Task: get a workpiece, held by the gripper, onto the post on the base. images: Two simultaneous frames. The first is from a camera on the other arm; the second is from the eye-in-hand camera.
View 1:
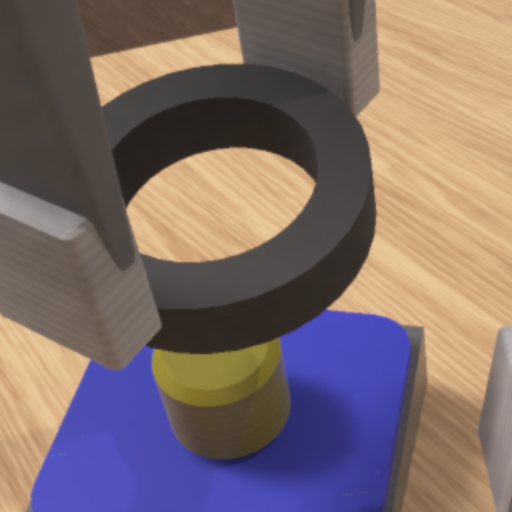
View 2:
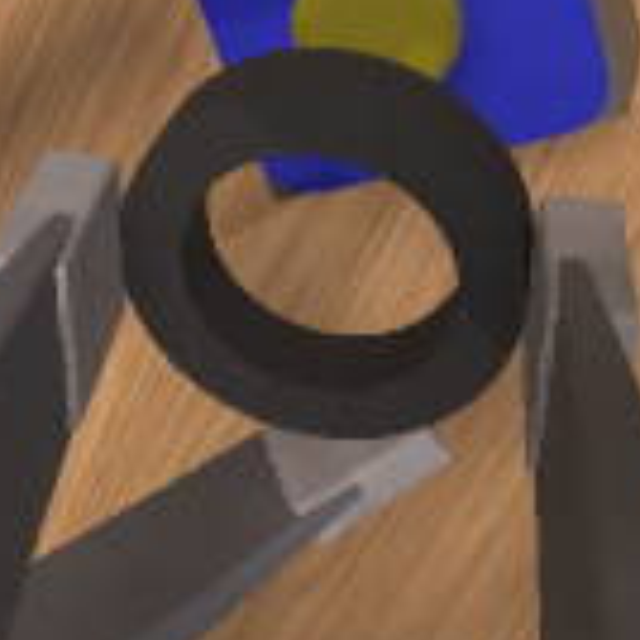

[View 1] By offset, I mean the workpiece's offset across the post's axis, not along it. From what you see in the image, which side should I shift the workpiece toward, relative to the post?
The left

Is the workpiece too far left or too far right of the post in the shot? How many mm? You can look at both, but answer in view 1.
Right, 5.7 mm

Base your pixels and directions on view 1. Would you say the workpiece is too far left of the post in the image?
No

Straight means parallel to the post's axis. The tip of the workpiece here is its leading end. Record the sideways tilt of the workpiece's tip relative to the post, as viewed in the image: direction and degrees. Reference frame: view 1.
Right, 3°

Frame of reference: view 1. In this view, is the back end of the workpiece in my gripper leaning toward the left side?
Yes

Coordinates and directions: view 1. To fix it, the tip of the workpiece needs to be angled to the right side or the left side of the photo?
It needs to be angled to the left side.

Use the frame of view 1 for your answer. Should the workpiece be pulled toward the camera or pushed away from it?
pushed

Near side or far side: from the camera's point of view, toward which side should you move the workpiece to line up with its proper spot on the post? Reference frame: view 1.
Far side

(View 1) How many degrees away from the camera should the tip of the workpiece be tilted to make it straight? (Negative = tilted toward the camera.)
-6°
